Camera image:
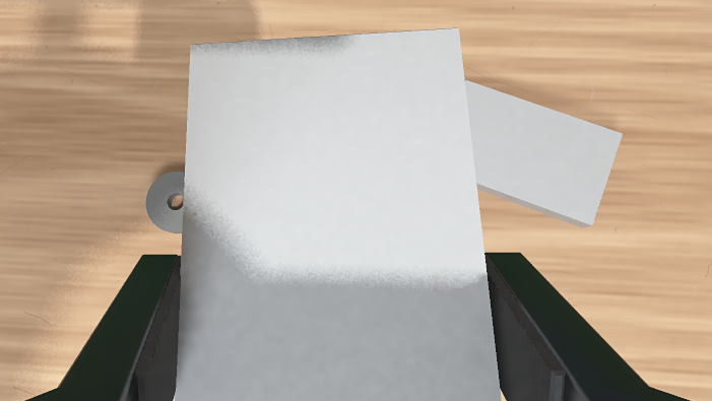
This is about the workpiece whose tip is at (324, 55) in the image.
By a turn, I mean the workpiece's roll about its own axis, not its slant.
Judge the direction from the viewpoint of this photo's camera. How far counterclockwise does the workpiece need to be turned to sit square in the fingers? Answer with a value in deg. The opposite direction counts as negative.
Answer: -5
